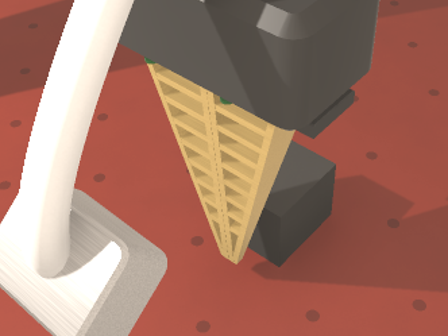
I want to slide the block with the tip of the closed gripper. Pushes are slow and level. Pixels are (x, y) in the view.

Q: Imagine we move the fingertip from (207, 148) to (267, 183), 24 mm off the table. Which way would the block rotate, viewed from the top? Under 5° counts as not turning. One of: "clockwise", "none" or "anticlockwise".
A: none
